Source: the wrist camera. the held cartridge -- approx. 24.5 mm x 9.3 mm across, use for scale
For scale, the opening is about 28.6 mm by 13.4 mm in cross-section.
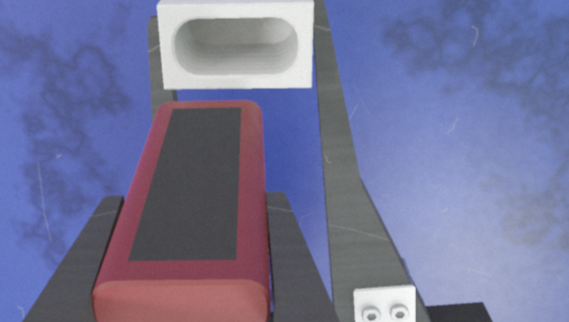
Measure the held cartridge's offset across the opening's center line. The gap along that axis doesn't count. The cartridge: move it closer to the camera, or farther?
Closer
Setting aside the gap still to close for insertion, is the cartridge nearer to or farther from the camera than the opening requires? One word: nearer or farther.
farther
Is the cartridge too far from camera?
Yes
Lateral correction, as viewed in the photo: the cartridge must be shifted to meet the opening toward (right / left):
Right
